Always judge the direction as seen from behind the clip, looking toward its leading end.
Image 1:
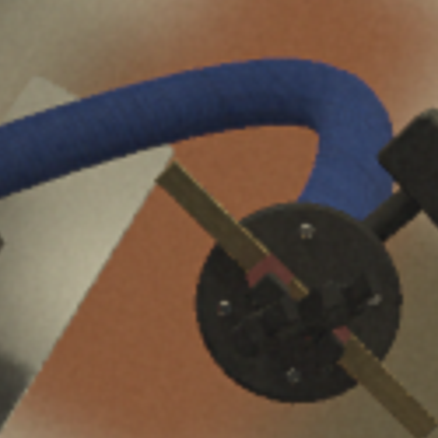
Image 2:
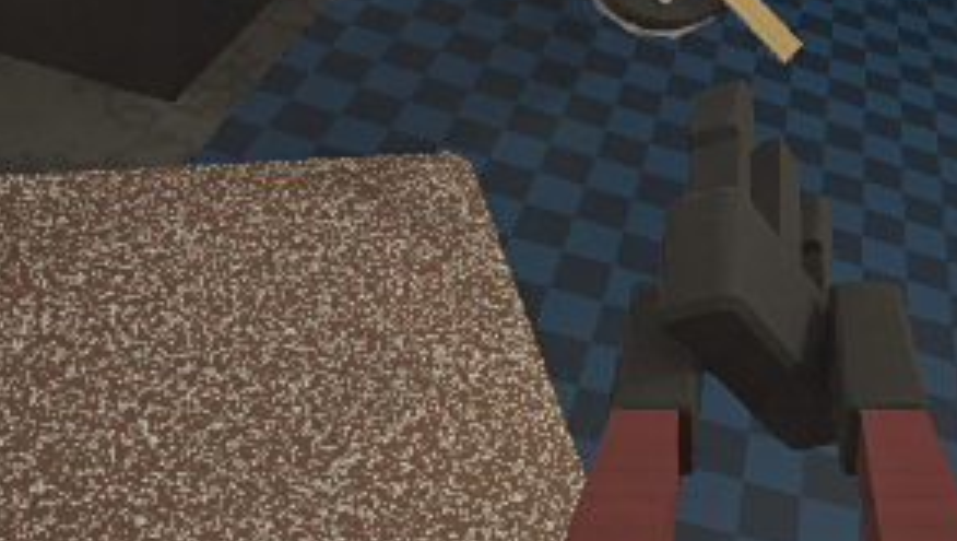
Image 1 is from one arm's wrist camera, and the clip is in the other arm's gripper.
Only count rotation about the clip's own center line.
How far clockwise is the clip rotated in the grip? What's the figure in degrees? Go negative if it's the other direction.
-25

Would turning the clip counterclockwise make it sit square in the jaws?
no
